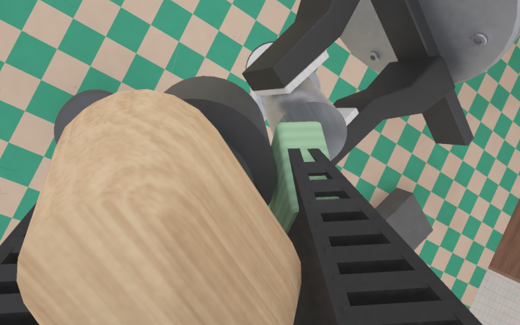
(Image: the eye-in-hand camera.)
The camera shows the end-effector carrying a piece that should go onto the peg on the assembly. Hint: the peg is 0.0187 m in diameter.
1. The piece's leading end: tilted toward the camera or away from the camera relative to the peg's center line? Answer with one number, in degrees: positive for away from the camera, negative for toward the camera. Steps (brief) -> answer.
Leading end at (206, 135)
50 mm back along its center line: (172, 265)
If it were straight, that would be at (191, 293)
The difference has a component of 30.4 px toward the camera
At about 6.58 px/mm, that's 30.4 / 6.58 = 4.6 mm
Its back end leans asin(4.6 / 50) = 5° that way, so its leading end points away from the camera
=> 5
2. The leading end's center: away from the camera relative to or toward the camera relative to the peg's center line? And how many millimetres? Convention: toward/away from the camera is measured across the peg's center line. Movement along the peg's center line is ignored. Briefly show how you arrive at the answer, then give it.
Leading end at (206, 135), peg at (310, 135)
Gap along the axis ≈ 3.8 mm
Pushed straight on, it lands at (207, 129)
Its miss has a component of 31.2 px toward the camera
Scale that way ≈ 3.54 px/mm
Offset = 31.2 / 3.54 = 8.8 mm
=> 8.8 mm toward
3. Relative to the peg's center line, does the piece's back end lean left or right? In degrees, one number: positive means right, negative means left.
-1
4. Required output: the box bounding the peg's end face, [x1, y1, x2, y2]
[275, 101, 347, 167]
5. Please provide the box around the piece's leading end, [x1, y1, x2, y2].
[147, 76, 265, 188]
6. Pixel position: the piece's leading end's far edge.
(221, 187)
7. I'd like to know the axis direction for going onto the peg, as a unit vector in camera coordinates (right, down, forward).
[0.00, -0.39, 0.92]
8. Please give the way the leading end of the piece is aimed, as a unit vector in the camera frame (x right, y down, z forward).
[0.04, -0.31, 0.95]
